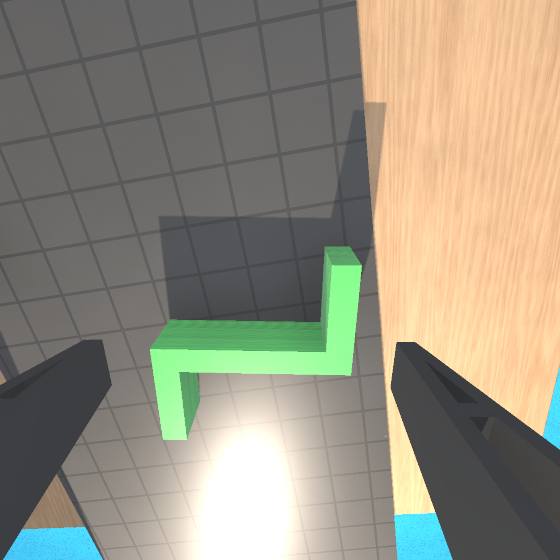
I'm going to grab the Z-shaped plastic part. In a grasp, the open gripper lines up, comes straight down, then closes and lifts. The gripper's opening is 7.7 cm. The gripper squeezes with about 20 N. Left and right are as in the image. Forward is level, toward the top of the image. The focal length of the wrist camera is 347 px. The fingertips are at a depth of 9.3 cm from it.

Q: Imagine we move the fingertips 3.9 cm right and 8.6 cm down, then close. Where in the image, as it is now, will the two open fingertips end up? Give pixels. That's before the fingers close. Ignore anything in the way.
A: (268, 263) and (423, 264)

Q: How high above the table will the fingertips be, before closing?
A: 2.9 cm

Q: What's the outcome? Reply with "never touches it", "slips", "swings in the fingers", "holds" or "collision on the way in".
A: holds
